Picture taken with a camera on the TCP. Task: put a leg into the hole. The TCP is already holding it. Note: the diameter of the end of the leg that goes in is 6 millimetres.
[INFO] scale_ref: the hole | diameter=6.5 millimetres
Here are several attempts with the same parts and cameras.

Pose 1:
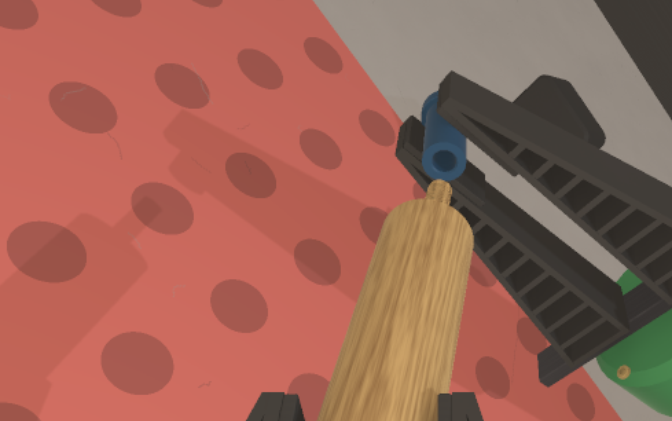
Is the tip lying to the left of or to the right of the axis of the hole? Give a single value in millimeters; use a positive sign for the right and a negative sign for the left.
-0.6
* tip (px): [440, 189]
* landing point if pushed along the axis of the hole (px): [442, 150]

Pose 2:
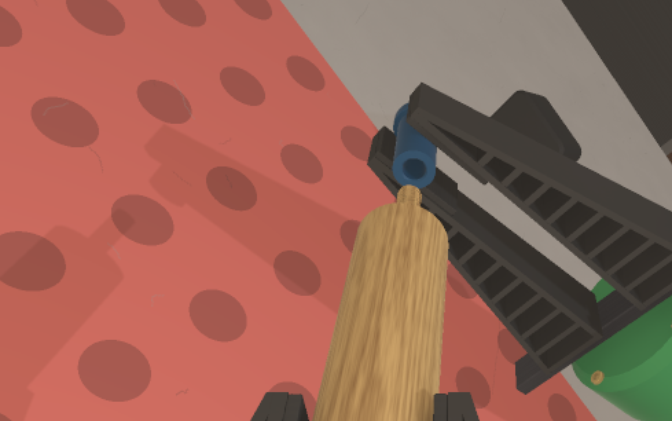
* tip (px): [409, 195]
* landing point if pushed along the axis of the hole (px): [414, 153]

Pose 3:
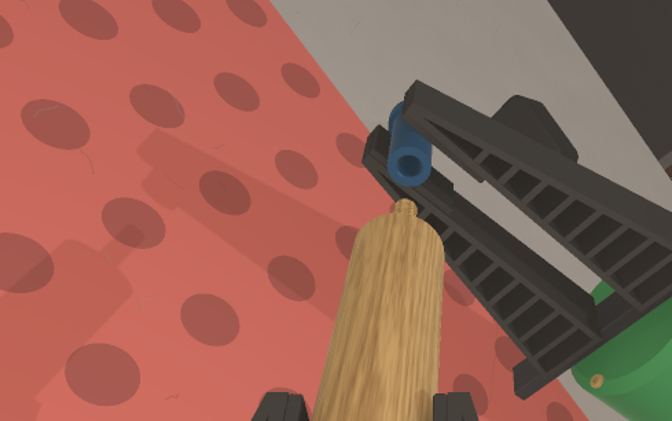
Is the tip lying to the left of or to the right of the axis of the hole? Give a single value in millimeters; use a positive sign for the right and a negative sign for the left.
+0.2
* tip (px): [405, 209]
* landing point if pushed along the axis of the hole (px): [409, 171]

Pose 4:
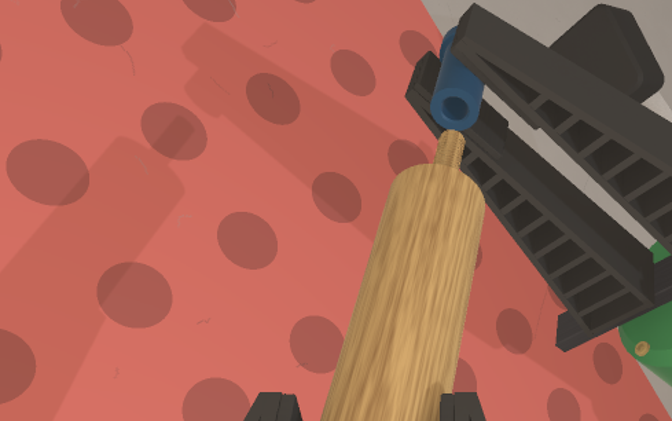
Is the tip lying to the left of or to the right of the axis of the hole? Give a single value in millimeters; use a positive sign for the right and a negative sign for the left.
+1.2
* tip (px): [452, 139]
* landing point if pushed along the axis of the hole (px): [459, 109]

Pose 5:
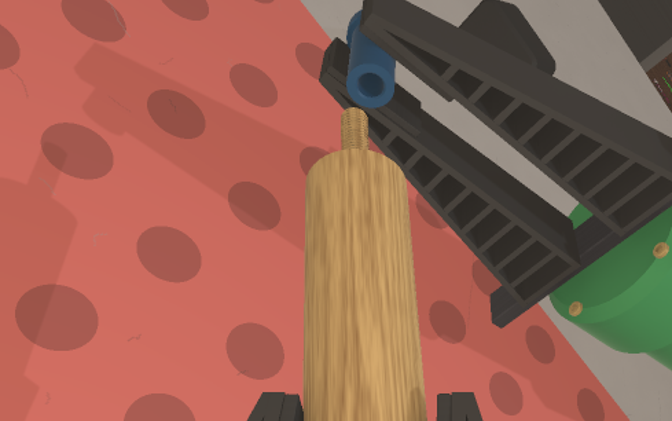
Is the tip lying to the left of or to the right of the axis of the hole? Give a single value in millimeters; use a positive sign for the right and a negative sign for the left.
-3.1
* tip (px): [354, 117]
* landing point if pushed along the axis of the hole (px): [359, 69]

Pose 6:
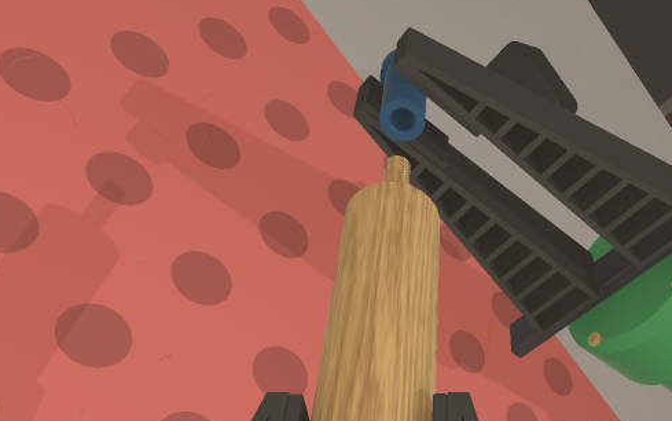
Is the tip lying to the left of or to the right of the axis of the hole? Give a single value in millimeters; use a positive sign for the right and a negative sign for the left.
0.0
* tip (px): [398, 165]
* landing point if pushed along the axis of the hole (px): [402, 120]

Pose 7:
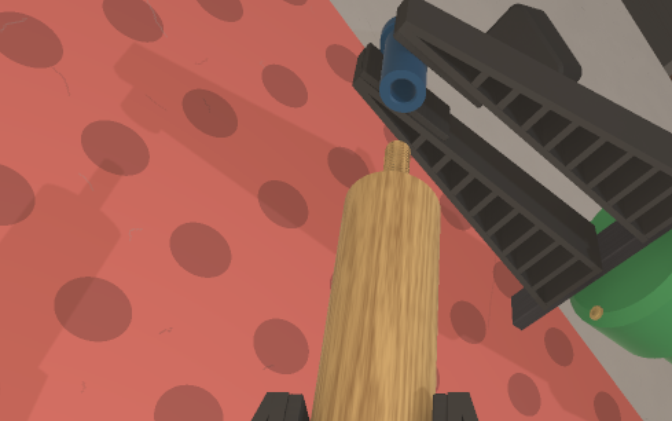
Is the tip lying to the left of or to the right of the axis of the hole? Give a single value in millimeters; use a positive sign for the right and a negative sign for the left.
+0.2
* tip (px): [398, 150]
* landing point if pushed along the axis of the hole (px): [402, 97]

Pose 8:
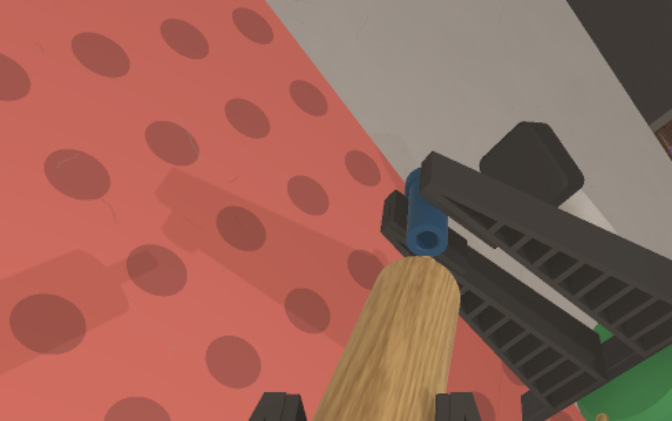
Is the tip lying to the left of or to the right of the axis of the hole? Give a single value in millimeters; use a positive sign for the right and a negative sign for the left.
+0.1
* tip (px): [426, 265]
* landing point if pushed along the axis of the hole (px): [427, 230]
